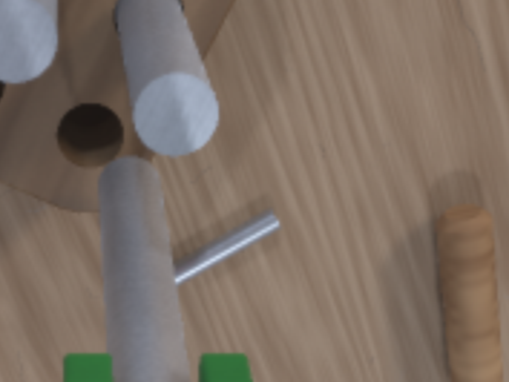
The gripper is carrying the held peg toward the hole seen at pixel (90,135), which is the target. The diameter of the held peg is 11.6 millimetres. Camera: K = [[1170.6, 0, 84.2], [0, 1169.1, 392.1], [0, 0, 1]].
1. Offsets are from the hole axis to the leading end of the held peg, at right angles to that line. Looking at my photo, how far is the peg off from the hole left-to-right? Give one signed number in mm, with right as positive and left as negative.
+6 mm

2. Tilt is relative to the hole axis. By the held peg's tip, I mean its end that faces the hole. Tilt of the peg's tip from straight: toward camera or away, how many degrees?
Toward, 5.1°

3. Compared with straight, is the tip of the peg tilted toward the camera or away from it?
The tip is tilted 5.1° toward the camera.

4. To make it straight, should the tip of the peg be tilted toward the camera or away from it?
The tip should be tilted 5.1° away from the camera.

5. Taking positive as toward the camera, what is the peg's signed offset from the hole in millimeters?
-7 mm

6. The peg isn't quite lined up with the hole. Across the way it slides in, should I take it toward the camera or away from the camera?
toward
